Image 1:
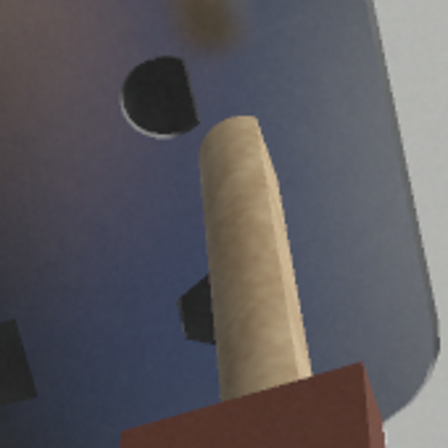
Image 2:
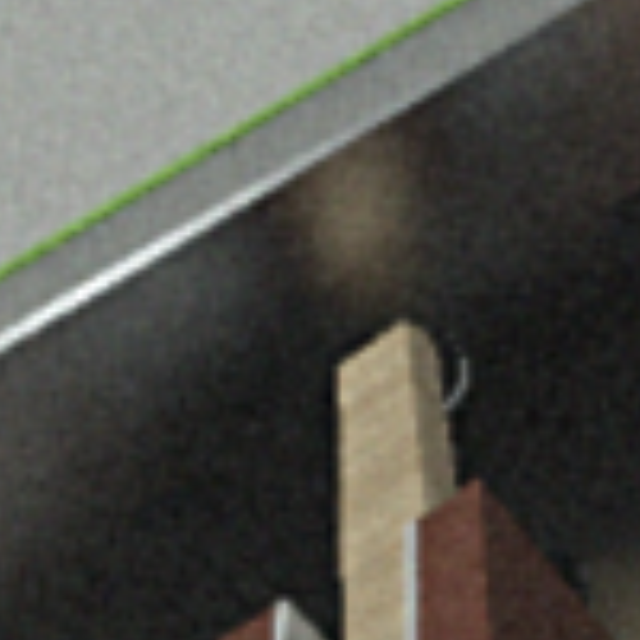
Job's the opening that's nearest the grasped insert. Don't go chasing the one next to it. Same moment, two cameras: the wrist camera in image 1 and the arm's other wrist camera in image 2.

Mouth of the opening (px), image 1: (165, 97)
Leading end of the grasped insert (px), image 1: (242, 156)
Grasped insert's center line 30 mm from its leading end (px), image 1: (265, 316)
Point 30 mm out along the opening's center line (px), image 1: (184, 239)
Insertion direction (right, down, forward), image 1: [-0.13, -0.32, 0.94]
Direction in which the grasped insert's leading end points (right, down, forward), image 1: [-0.10, -0.30, 0.95]
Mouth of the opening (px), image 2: (417, 371)
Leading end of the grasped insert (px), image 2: (388, 365)
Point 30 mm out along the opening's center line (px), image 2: (436, 476)
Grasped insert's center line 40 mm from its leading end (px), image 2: (404, 550)
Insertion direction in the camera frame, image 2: [-0.07, -0.10, 0.99]
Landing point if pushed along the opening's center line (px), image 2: (381, 314)
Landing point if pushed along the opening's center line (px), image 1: (227, 83)

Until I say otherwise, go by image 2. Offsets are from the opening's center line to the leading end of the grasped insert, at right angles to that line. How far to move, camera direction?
6 mm away from the camera.

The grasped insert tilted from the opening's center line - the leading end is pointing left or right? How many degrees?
Right, 1 degree

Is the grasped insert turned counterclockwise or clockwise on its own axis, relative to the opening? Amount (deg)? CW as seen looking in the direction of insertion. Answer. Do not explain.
Counterclockwise, 6 degrees

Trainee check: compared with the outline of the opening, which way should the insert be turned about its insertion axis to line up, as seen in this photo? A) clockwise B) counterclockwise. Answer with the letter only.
A

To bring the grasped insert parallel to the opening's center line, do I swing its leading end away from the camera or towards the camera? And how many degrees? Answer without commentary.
Away, 2 degrees
